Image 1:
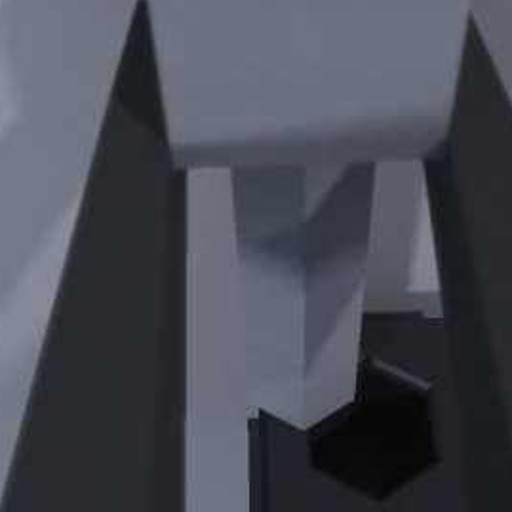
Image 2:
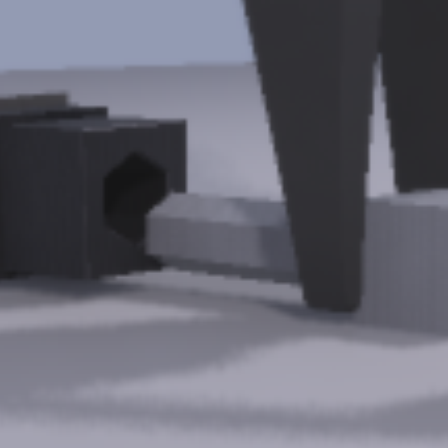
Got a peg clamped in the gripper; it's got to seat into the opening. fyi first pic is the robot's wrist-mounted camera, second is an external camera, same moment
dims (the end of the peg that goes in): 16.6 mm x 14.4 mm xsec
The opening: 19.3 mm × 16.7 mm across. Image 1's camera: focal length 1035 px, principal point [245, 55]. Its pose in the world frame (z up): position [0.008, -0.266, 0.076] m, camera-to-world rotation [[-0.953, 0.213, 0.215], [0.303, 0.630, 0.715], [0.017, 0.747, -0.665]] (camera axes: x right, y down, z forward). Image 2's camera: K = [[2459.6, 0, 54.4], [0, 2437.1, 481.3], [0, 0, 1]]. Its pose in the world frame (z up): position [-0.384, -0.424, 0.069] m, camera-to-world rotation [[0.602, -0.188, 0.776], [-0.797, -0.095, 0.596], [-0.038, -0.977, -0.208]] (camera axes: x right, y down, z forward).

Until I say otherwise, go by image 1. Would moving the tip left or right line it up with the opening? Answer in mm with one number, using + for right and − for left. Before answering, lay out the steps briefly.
Tip at [300, 373], opening at [370, 424]
Gap along the axis ≈ 0.3 mm
Pushed straight in, it lands at [300, 374]
Its miss has a component of 72.0 px left
Scale that way ≈ 7.24 px/mm
Offset = 72.0 / 7.24 = 9.9 mm
Final answer: +9.9
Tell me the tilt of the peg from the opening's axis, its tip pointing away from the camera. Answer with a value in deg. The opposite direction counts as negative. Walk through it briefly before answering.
If it were straight, the peg would be seen about 24° from end-on
It's seen about 25° from end-on
Its tail end leans 25 - 24 = 1° farther from the camera, so its tip points closer to the camera
Final answer: -1
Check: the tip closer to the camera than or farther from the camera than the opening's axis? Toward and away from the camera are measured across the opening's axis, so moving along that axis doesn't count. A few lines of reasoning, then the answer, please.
Image 1: tip at [300, 373], opening at [370, 424]
Image 2: tip at [173, 231], opening at [137, 199]
Let g be the gap along the axis, d the offset away from image 1's camera, and s the offset to the right in image 1
s ≈ -9.9 mm
In image 1 it looks 5.3 mm out along the axis: 0.38 g + 0.92 d + 0.08 s = 5.3
In image 2 it looks 8.0 mm out along the axis: 0.65 g + 0.03 d - 0.76 s = 8.0
Solving: g = 0.4 mm, d = 6.4 mm
Final answer: farther
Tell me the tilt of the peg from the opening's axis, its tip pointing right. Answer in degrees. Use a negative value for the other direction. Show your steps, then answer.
Tip at [300, 373]
50 mm back along its center line: [300, 164]
If it were straight, that would be at [294, 167]
The difference has a component of 6.3 px right
At about 9.51 px/mm, that's 6.3 / 9.51 = 0.7 mm
Its tail end leans asin(0.7 / 50) = 1° that way, so its tip points left
Final answer: -1
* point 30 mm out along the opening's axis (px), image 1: [380, 320]
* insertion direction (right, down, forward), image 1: [0.05, 0.66, 0.75]
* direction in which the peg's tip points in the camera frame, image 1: [0.04, 0.67, 0.74]
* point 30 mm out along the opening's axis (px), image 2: [235, 207]
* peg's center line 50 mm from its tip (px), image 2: [339, 248]
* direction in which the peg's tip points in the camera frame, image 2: [-0.61, -0.15, 0.78]
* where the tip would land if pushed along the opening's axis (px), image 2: [172, 231]
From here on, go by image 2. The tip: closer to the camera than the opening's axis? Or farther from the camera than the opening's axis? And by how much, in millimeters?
farther, 10.3 mm
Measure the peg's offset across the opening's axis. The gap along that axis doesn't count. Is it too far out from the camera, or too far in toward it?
Too far out from the camera, 10.3 mm.
